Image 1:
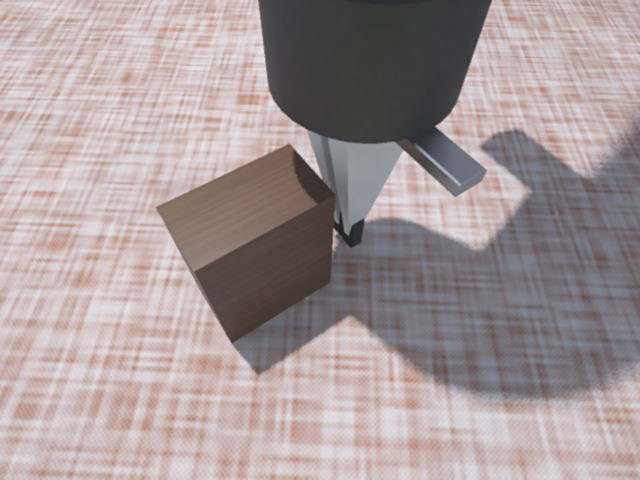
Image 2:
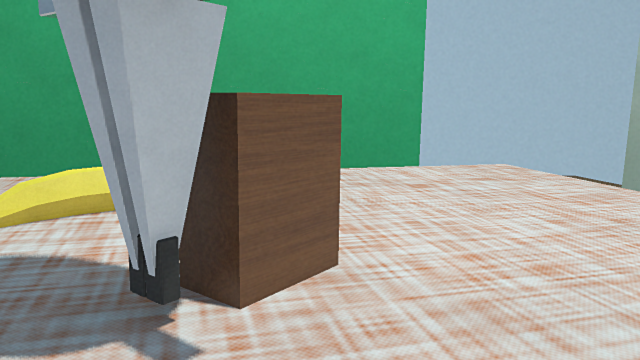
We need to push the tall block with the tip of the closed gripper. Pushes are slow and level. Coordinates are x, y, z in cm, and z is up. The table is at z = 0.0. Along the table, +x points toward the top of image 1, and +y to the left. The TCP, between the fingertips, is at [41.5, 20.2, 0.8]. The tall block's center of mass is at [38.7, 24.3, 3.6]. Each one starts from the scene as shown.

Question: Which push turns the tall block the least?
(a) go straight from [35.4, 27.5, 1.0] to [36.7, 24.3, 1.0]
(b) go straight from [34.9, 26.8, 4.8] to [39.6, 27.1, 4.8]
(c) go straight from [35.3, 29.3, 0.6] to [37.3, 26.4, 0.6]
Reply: (c)
